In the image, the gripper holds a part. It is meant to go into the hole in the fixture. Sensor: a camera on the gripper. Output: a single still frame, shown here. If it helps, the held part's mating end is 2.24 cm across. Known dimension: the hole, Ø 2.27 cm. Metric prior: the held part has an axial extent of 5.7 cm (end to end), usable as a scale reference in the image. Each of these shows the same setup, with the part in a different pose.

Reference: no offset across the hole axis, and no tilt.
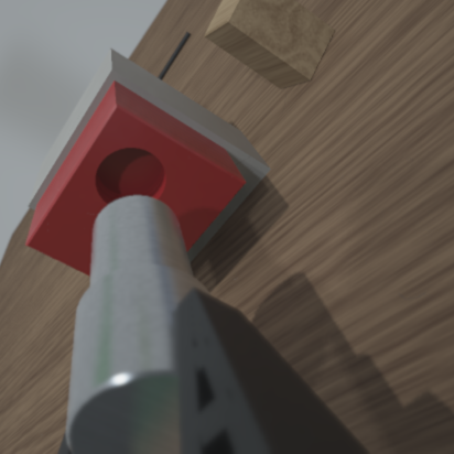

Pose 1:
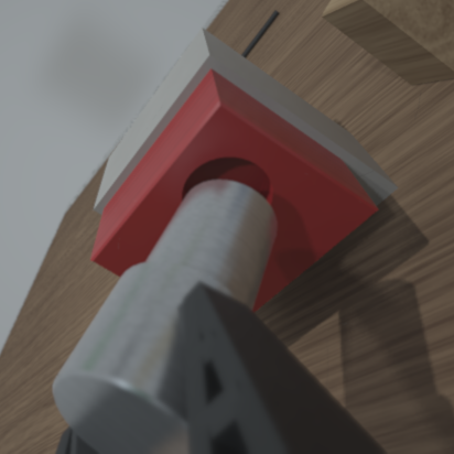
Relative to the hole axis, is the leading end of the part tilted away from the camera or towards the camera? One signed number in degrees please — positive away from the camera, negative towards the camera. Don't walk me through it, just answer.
-1

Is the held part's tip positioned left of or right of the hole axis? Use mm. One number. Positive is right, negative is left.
0.0

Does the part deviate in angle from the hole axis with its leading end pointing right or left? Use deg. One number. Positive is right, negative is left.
+21
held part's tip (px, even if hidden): [229, 215]
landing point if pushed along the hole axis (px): [226, 196]
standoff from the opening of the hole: 8.6 mm
